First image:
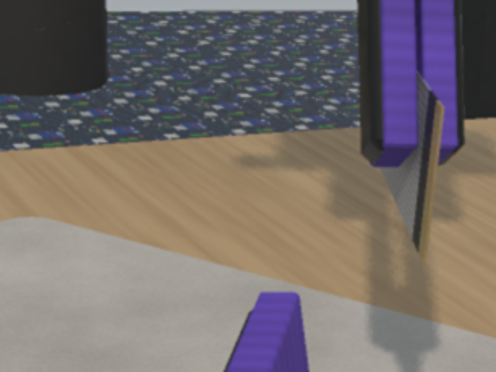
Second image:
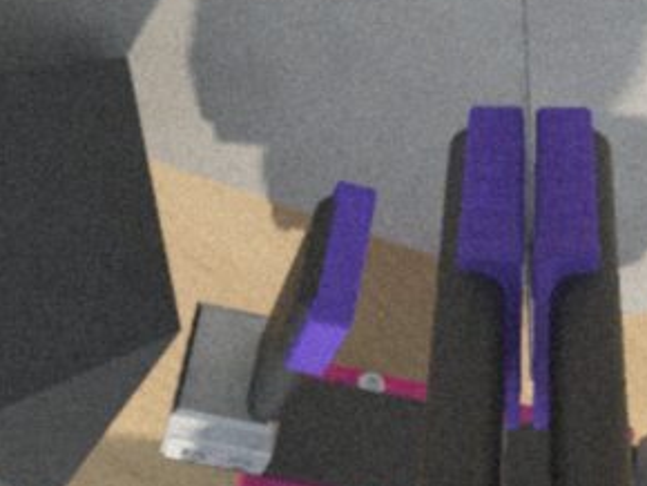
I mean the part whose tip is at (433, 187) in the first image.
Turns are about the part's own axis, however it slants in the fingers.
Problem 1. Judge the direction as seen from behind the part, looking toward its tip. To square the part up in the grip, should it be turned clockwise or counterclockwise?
clockwise
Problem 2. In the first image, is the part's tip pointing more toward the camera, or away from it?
toward
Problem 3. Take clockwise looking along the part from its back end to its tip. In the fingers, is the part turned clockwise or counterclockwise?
counterclockwise
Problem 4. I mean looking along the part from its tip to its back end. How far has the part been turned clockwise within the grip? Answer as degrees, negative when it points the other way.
3
